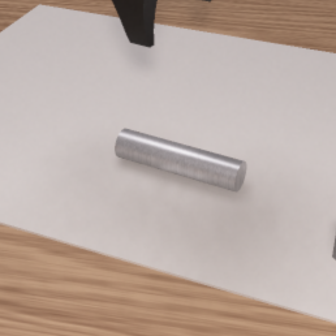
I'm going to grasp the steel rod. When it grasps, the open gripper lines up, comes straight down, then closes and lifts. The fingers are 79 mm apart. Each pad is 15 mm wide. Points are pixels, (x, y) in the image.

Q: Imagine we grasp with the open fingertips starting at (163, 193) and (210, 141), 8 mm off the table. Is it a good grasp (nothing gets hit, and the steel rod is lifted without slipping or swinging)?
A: Yes.
